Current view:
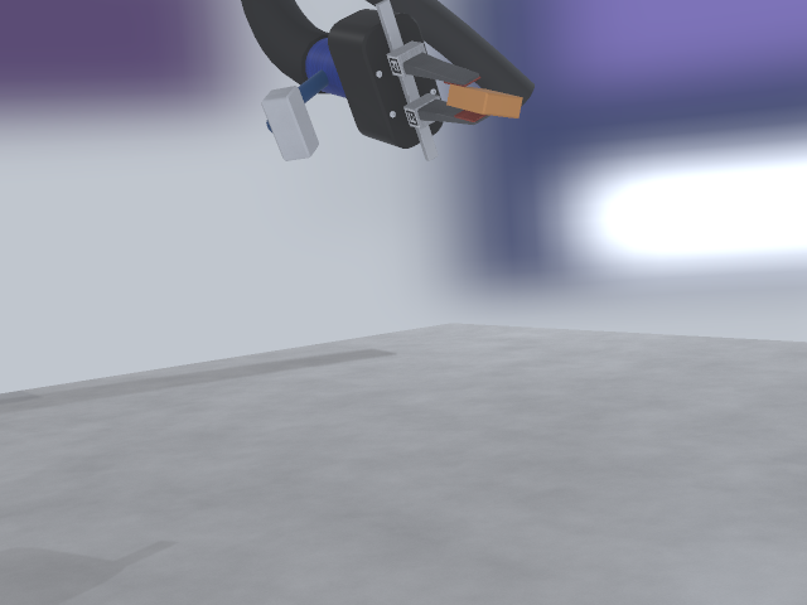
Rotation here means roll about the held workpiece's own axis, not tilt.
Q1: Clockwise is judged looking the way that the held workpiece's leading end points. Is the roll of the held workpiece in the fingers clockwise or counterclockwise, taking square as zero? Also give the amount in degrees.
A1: counterclockwise, 31°
